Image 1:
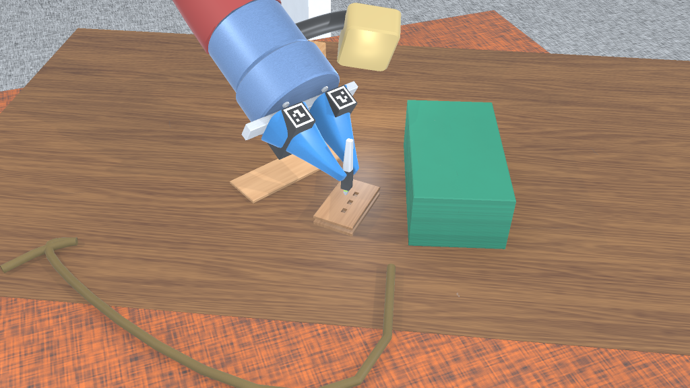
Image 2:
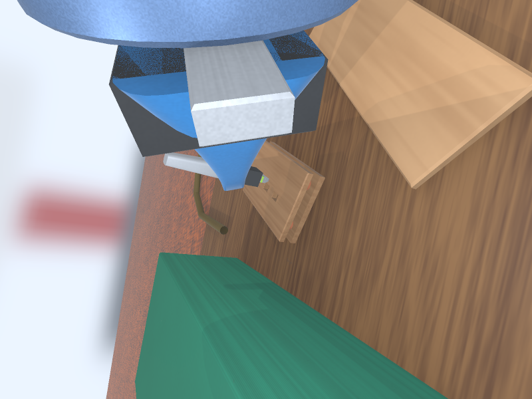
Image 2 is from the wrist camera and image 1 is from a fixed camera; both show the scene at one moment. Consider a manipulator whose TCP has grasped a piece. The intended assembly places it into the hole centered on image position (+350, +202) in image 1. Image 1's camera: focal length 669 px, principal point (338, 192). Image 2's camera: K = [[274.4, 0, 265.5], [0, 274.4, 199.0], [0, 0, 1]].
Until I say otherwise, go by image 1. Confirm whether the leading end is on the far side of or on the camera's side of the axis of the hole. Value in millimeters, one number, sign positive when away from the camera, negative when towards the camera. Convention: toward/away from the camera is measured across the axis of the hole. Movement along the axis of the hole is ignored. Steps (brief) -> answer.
Image 1: leading end at (346, 194), hole at (350, 202)
Image 2: leading end at (267, 179), hole at (266, 187)
Let g be the gap along the axis, d the offset away from image 1's camera, and s the offset to the right in image 1
s ≈ -2.8 mm
In image 1 it looks 5.2 mm out along the axis: 0.76 g + 0.65 d = 5.2
In image 2 it looks 0.1 mm out along the axis: 0.89 g - 0.46 d - 0.05 s = 0.1
Solving: g = 2.5 mm, d = 5.0 mm
=> 5.0
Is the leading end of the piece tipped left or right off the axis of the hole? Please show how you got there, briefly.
Leading end at (346, 194)
30 mm back along its center line: (348, 156)
If it were straight, that would be at (346, 159)
The difference has a component of 1.8 px right
At about 1.51 px/mm, that's 1.8 / 1.51 = 1.2 mm
Its rear end leans asin(1.2 / 30) = 2° that way, so its leading end points left
=> left
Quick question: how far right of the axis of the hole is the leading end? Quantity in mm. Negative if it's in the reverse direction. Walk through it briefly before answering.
Leading end at (346, 194), hole at (350, 202)
Gap along the axis ≈ 2.6 mm
Pushed straight in, it lands at (346, 197)
Its miss has a component of 4.1 px left
Scale that way ≈ 1.45 px/mm
Offset = 4.1 / 1.45 = 2.8 mm
=> -2.8
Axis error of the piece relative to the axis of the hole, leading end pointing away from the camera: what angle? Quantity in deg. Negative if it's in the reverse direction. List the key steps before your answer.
If it were straight, the piece would be seen about 50° from end-on
It's seen about 58° from end-on
Its rear end leans 58 - 50 = 8° away from the camera, so its leading end points towards the camera
=> -8
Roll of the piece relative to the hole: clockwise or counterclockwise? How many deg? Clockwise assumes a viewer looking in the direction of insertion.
Hard to tell from this view: somewhere between 20 degrees clockwise and 36 degrees counterclockwise. A closer look or another angle would help.
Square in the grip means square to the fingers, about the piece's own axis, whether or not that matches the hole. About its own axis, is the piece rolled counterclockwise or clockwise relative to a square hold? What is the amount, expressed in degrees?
Unclear from this view: somewhere between 19 degrees clockwise and 37 degrees counterclockwise. A closer look or another angle would help.
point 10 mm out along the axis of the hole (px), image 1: (350, 190)
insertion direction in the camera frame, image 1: [-0.01, 0.77, 0.64]
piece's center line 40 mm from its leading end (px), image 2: (172, 159)
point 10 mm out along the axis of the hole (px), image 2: (245, 182)
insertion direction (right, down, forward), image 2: [0.87, 0.17, 0.47]
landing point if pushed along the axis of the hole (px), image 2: (272, 180)
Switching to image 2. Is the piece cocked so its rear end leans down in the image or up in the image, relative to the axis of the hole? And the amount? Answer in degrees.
down, 1 degree
